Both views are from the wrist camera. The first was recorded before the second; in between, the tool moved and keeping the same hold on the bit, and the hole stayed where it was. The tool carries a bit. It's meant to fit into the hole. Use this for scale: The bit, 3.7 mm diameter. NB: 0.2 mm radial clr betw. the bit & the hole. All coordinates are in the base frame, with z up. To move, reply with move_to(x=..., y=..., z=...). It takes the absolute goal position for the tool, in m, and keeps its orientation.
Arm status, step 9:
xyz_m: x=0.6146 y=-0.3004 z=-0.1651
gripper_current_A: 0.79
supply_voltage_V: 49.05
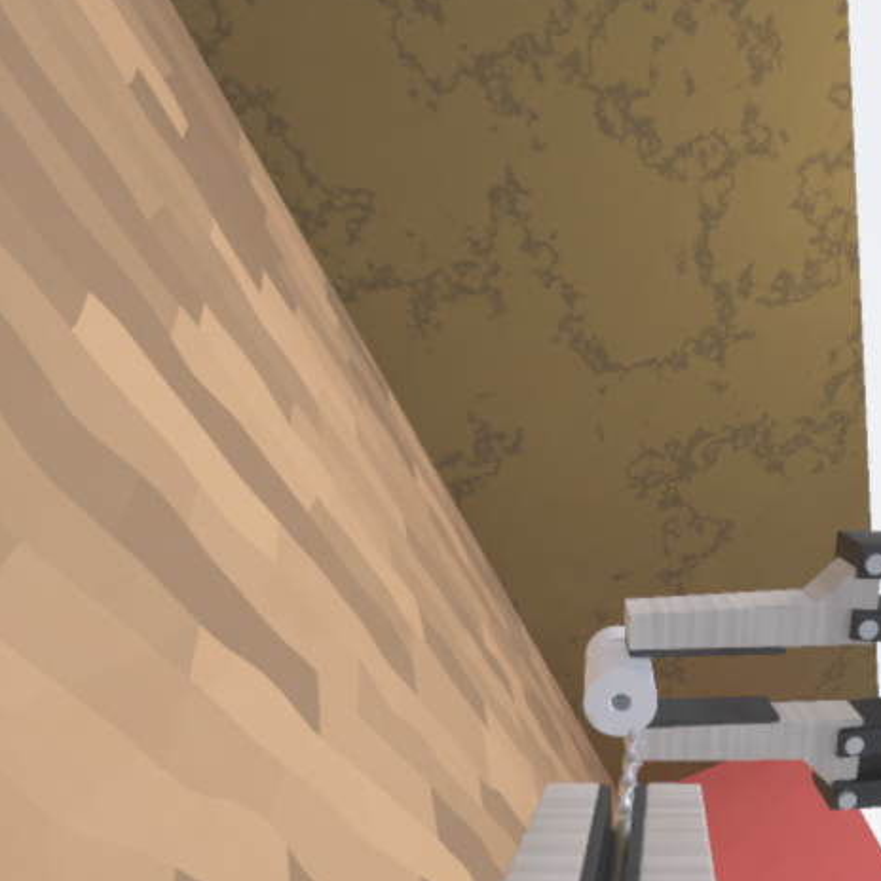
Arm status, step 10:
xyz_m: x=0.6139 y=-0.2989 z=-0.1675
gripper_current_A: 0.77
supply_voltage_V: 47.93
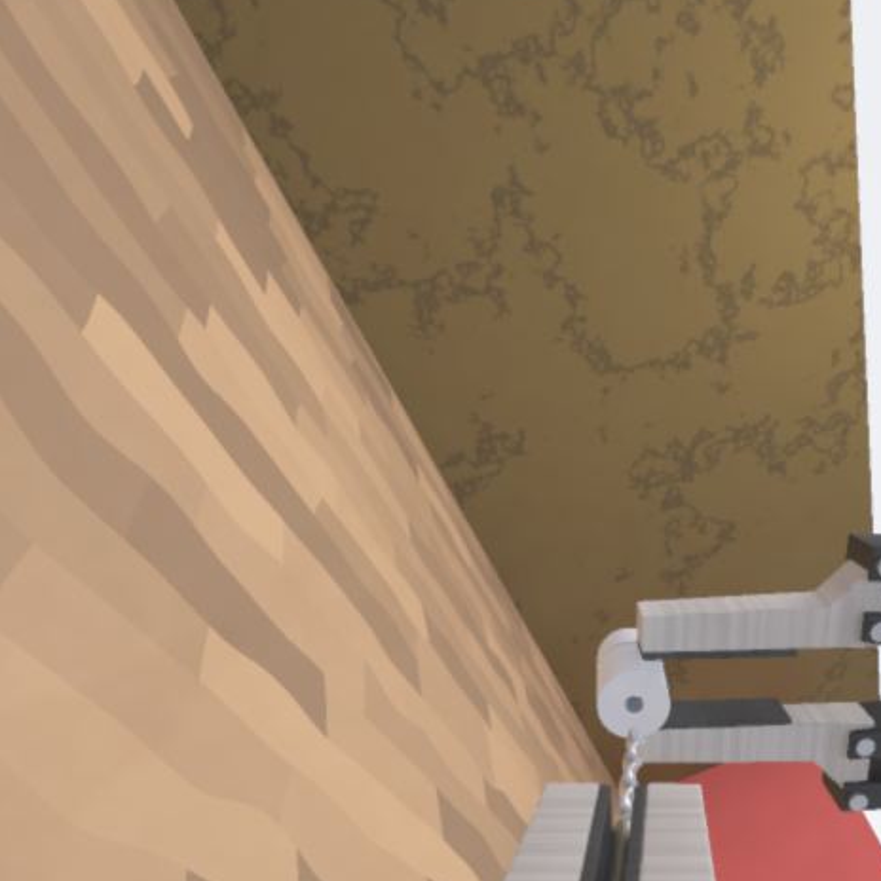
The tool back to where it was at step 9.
move_to(x=0.6146, y=-0.3004, z=-0.1651)
